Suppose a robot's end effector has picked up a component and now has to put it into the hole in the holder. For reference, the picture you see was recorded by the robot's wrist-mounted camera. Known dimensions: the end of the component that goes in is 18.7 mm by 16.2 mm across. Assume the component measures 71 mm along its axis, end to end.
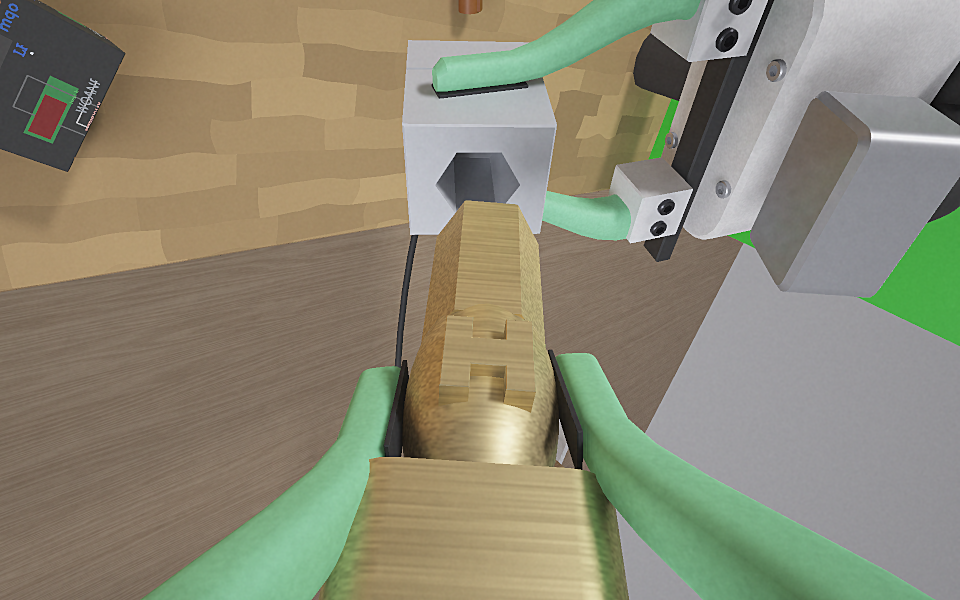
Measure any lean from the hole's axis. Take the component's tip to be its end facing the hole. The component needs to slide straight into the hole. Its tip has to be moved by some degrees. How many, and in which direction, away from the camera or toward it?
3 degrees, toward the camera.
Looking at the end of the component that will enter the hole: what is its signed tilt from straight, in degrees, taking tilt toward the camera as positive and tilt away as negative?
-3°
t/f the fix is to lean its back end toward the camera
false
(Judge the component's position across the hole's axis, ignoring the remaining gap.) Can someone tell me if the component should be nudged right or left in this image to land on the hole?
It should be nudged left.
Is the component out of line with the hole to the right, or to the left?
right
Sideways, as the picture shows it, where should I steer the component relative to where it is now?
Further left
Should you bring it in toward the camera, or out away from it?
Out away from it
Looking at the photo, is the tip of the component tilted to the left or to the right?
To the right.
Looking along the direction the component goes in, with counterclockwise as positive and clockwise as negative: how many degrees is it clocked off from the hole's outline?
-2°
